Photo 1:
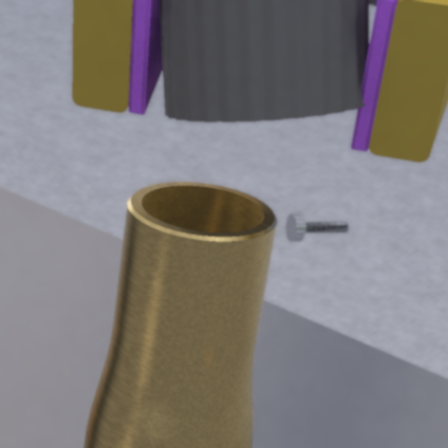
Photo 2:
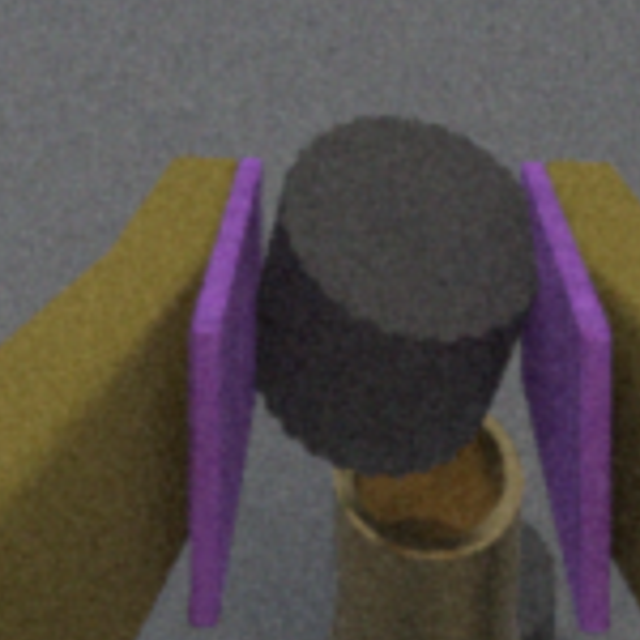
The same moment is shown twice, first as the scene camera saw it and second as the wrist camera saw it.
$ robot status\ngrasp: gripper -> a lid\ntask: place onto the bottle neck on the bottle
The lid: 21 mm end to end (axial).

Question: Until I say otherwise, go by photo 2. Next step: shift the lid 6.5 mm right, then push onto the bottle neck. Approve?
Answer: No. Swing the lid's rear end 12 degrees left and 9 degrees away from the camera, pivoting on its lower end. Then make that move, and slide it straight on.

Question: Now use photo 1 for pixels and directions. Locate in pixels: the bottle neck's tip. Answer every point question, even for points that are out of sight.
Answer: [202, 208]

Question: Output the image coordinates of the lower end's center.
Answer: [266, 108]

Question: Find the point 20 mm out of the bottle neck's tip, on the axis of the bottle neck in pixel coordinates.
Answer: [223, 67]

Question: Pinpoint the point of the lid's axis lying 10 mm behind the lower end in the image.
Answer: [263, 31]

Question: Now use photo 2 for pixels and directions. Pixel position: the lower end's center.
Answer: [370, 351]

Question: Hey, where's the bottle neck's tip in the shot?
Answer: [428, 466]

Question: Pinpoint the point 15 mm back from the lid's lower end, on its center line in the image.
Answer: [401, 257]

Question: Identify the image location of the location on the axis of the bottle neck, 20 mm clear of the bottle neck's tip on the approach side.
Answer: [432, 321]

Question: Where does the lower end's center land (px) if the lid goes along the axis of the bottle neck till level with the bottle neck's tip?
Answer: [369, 463]

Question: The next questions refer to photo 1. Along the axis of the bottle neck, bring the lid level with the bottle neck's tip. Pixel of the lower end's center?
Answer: [248, 217]

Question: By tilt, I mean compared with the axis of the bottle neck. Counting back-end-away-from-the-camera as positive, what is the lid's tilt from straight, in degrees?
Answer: 10 degrees
